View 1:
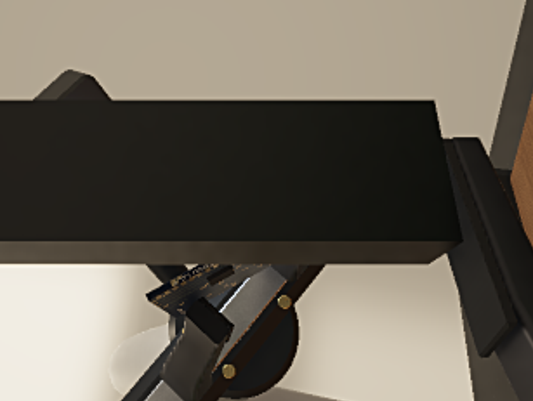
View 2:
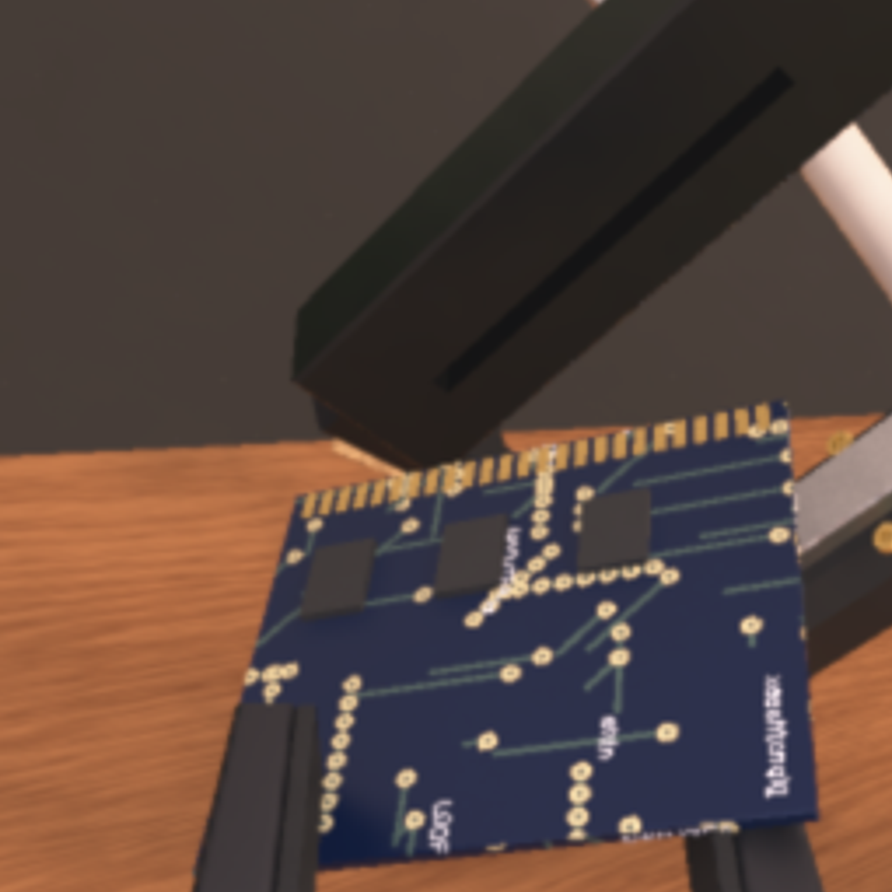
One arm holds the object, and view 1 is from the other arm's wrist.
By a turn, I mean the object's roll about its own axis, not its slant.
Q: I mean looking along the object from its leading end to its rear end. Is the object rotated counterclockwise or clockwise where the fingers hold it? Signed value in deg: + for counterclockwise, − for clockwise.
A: -21
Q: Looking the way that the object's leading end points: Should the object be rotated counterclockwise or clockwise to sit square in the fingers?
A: clockwise
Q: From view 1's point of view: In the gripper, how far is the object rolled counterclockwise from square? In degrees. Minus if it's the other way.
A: -21
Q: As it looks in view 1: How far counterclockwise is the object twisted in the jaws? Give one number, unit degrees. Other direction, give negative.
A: -21
